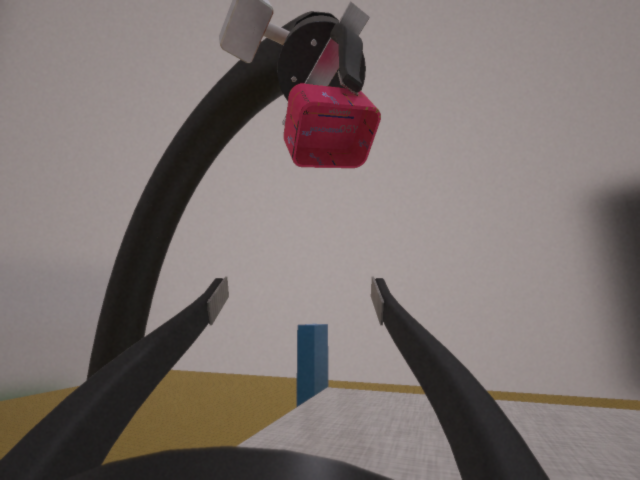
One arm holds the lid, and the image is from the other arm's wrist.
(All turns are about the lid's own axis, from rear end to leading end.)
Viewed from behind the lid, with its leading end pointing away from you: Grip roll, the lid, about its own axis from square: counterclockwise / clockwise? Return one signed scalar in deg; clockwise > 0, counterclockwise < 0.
21.2
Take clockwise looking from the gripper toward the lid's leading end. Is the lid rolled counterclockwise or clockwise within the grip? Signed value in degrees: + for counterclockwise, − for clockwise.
-21.2
